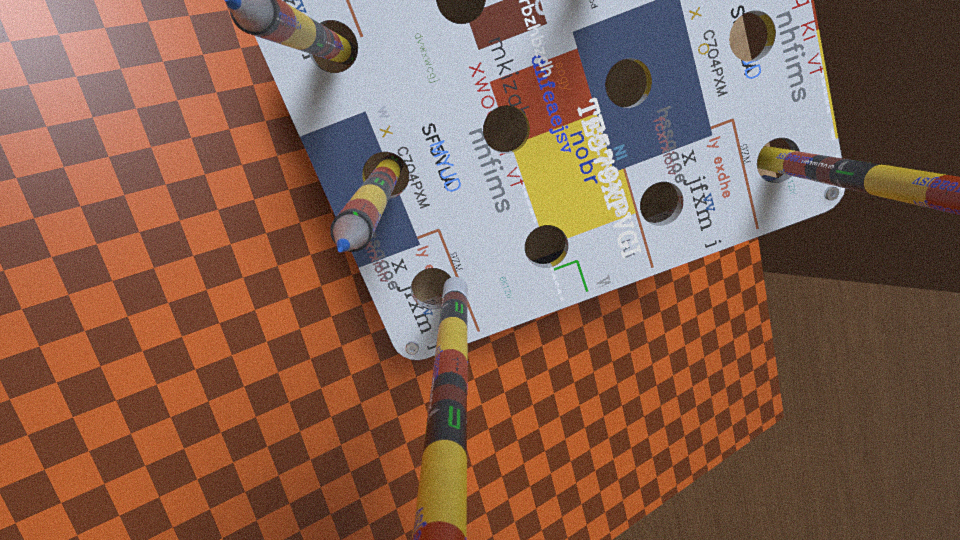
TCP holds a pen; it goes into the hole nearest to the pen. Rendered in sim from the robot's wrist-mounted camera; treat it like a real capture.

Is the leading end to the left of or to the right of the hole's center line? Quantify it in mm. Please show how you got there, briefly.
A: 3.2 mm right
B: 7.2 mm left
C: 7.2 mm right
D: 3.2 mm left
Leading end at (455, 287), hole at (432, 288)
Gap along the axis ≈ 8.4 mm
Pushed straight in, it lands at (454, 279)
Its miss has a component of 22.4 px to the right
Scale that way ≈ 3.1 px/mm
Offset = 22.4 / 3.1 = 7.2 mm
Answer: C
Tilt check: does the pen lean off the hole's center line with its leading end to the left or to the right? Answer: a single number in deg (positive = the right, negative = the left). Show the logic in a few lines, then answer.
Leading end at (455, 287)
50 mm back along its center line: (451, 357)
If it were straight, that would be at (462, 354)
The difference has a component of 11.5 px to the left
At about 4.36 px/mm, that's 11.5 / 4.36 = 2.6 mm
Its tail end leans asin(2.6 / 50) = 3° that way, so its leading end points to the right
Answer: 3
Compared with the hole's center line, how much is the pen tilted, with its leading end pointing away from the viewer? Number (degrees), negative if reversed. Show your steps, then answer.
Leading end at (455, 287)
50 mm back along its center line: (451, 357)
If it were straight, that would be at (462, 354)
The difference has a component of 2.1 px away from the viewer
At about 4.0 px/mm, that's 2.1 / 4.0 = 0.5 mm
Its tail end leans asin(0.5 / 50) = 1° that way, so its leading end points toward the viewer
Answer: -1
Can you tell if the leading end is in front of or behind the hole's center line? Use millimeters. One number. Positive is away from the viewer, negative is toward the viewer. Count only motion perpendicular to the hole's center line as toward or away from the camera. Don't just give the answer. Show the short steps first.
Leading end at (455, 287), hole at (432, 288)
Gap along the axis ≈ 8.4 mm
Pushed straight in, it lands at (454, 279)
Its miss has a component of 8.6 px toward the viewer
Scale that way ≈ 2.95 px/mm
Offset = 8.6 / 2.95 = 2.9 mm
Answer: -2.9
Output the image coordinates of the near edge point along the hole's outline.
(431, 267)
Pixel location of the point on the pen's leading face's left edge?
(446, 287)
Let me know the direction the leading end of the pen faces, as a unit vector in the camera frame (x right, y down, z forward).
[-0.02, -0.29, 0.96]
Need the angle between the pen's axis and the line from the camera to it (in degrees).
19°
